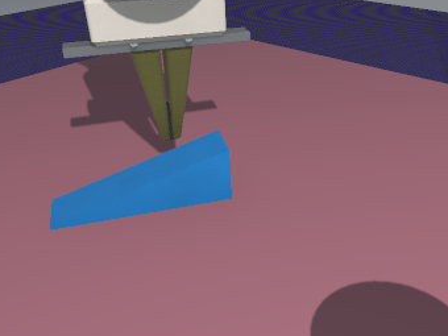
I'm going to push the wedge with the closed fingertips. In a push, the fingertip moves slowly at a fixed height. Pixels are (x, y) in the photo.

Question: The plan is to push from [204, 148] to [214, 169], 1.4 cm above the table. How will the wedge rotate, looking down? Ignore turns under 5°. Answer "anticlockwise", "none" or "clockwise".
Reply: clockwise
